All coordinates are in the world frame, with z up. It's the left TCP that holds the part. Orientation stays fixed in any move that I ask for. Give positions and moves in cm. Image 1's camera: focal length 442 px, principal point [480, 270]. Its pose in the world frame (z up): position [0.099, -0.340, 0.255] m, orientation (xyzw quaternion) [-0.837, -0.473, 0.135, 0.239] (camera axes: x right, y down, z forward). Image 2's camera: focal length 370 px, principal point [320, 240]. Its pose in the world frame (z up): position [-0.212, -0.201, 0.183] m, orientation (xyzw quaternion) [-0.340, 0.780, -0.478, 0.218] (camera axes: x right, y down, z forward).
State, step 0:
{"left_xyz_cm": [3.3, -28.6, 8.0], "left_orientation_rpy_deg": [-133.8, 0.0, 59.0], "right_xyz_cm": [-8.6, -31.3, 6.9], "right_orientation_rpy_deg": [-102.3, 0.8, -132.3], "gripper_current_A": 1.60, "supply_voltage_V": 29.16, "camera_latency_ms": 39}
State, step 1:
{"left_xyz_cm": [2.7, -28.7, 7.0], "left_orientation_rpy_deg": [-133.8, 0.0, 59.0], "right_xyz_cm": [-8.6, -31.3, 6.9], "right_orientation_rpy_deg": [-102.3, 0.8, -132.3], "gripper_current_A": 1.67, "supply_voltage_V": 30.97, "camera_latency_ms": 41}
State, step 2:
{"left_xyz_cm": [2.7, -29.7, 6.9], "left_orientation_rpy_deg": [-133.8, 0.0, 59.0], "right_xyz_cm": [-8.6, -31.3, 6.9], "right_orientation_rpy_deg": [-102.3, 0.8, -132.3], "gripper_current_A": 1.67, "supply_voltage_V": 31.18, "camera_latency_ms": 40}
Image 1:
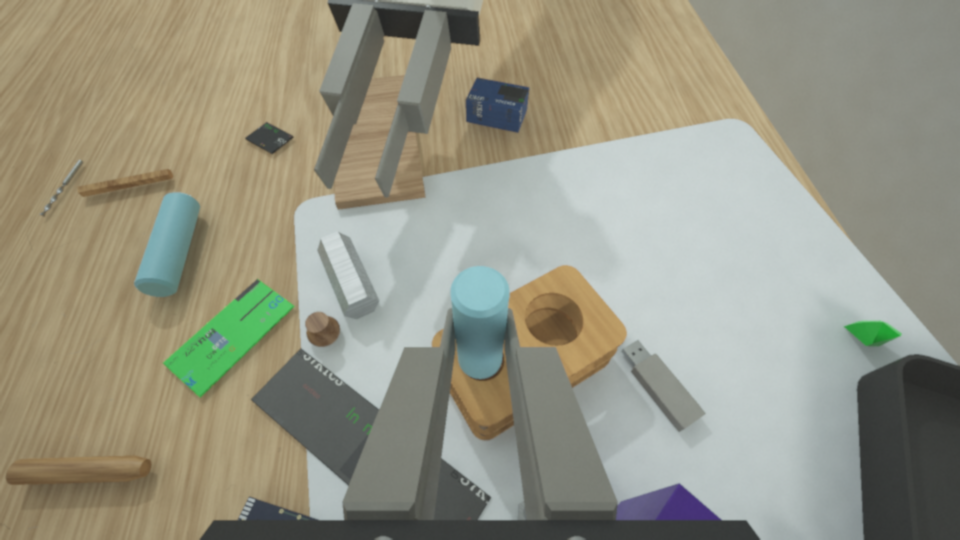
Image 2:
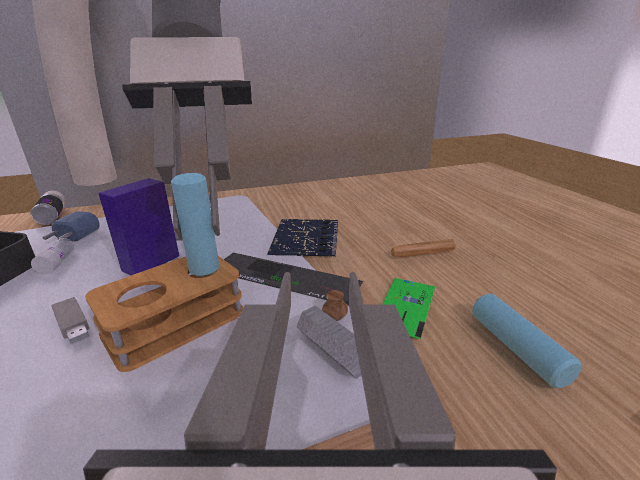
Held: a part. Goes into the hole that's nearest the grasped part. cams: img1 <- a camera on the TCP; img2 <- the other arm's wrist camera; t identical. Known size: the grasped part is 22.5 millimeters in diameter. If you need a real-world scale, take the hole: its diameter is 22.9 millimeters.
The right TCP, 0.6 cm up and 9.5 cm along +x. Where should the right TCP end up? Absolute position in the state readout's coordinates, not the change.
[0.9, -31.3, 7.5]
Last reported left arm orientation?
[-133.8, 0.0, 59.0]
